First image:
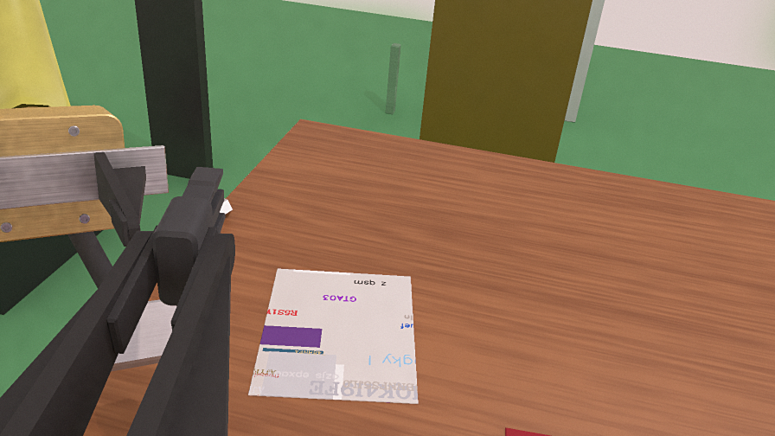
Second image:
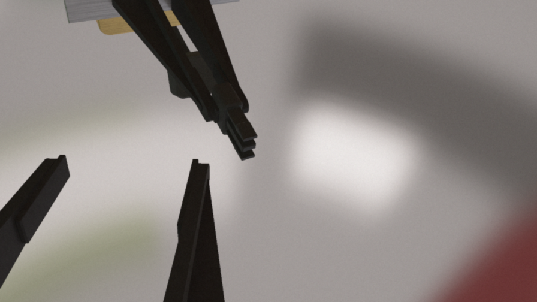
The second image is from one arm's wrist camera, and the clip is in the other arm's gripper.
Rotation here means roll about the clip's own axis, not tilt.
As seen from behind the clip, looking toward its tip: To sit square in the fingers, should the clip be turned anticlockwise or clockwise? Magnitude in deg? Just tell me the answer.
Anticlockwise, 3°
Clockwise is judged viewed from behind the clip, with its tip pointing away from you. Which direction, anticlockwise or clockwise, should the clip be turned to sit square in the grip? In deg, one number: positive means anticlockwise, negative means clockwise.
3
